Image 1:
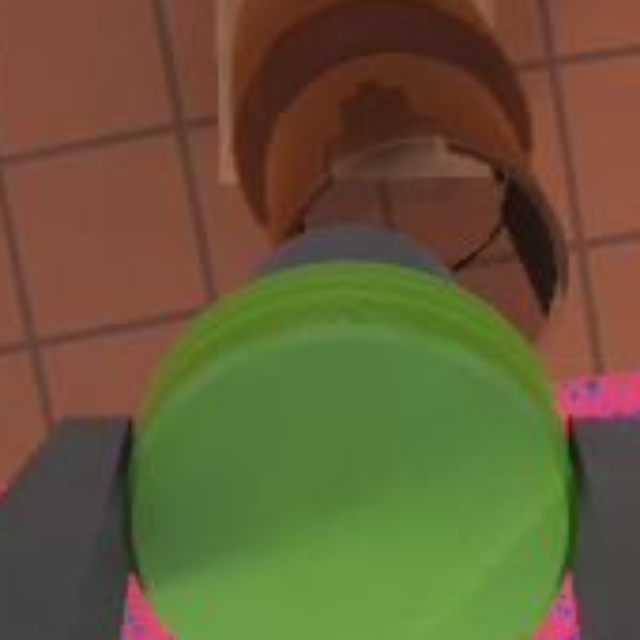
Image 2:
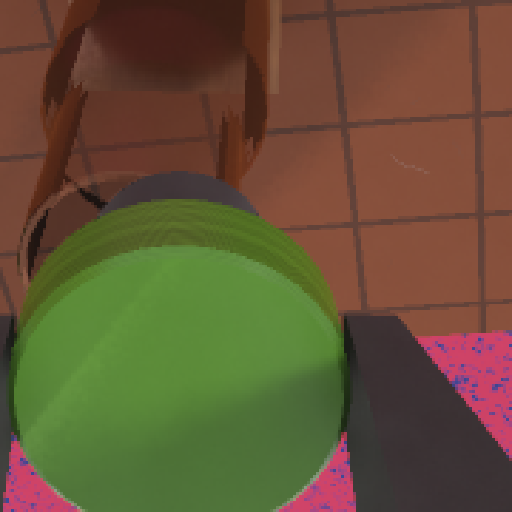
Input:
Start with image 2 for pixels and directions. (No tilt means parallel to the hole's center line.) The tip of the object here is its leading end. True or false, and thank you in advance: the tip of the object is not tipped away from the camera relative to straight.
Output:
False
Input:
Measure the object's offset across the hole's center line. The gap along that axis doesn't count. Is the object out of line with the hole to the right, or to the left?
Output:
right
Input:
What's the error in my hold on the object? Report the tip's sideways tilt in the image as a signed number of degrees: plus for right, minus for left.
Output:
-3°
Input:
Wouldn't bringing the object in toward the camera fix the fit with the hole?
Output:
No
